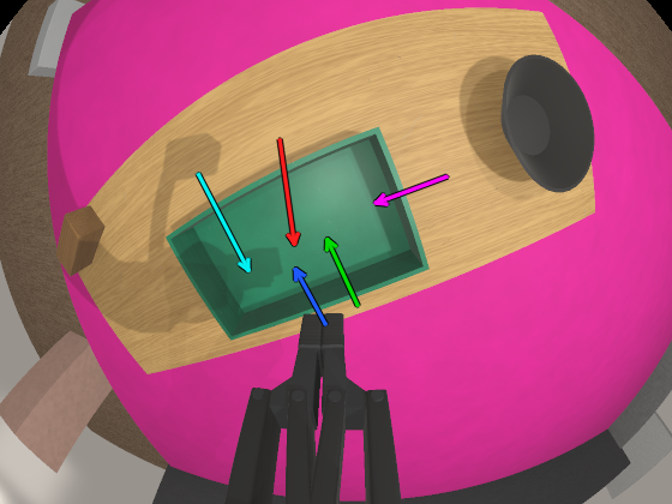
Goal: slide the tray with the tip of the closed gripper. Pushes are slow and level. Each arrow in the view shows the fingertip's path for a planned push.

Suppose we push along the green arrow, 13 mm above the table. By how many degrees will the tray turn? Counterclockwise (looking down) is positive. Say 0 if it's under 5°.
19
